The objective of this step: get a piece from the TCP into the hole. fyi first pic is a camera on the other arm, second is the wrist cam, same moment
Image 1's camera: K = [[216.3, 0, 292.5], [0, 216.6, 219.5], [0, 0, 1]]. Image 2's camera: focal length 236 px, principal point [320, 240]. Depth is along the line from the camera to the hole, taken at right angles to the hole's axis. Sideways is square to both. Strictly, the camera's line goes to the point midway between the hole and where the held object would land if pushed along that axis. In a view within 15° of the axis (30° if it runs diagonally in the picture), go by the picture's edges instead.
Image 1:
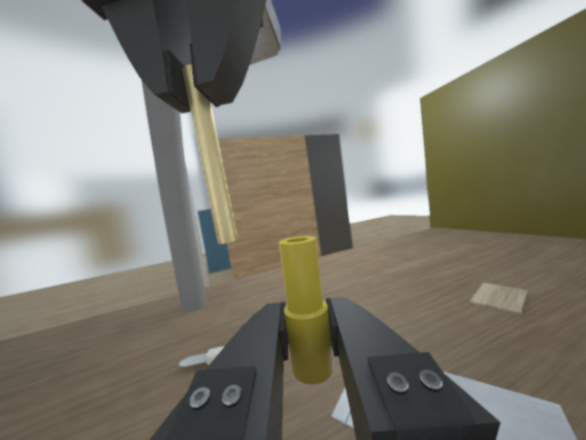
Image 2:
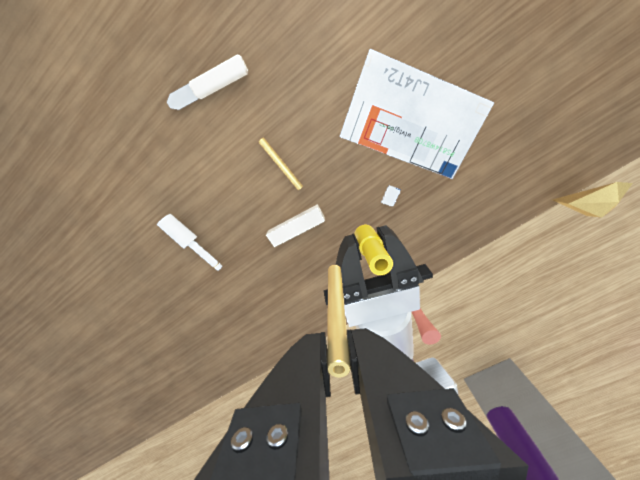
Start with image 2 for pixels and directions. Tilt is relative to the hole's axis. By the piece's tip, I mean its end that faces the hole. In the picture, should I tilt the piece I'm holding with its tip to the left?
Yes
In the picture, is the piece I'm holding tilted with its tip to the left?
No
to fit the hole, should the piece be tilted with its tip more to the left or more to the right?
left
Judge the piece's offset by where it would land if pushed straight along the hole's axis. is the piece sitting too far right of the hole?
no
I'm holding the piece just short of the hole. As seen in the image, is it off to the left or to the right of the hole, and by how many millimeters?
To the left, 29.8 mm
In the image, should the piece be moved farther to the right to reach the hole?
Yes
